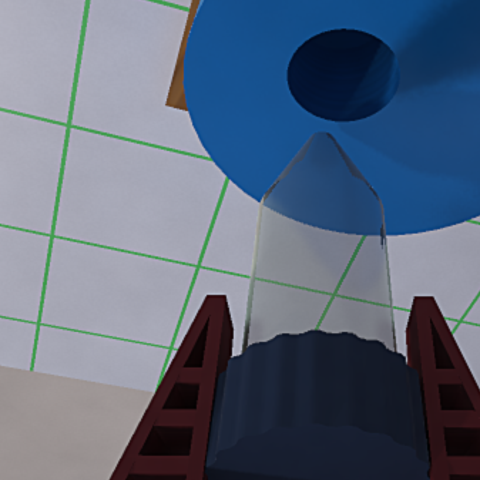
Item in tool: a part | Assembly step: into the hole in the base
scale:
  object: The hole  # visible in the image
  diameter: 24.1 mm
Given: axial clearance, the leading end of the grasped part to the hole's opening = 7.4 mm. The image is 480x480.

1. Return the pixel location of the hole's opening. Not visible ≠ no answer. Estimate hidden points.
(343, 77)
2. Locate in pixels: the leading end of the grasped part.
(321, 142)
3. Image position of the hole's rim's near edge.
(343, 28)
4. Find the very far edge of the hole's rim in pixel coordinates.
(343, 121)
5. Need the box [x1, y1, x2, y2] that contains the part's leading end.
[308, 131, 335, 152]
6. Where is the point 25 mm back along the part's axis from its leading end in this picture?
(320, 232)
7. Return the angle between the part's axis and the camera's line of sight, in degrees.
40
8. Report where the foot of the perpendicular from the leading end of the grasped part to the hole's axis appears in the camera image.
(344, 98)
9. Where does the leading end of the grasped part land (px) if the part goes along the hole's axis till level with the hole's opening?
(322, 120)
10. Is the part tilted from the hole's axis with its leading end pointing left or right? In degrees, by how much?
0°
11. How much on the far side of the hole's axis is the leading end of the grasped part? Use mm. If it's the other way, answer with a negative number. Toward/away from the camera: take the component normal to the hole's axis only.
11.6
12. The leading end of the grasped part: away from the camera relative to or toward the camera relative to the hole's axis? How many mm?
11.6 mm away
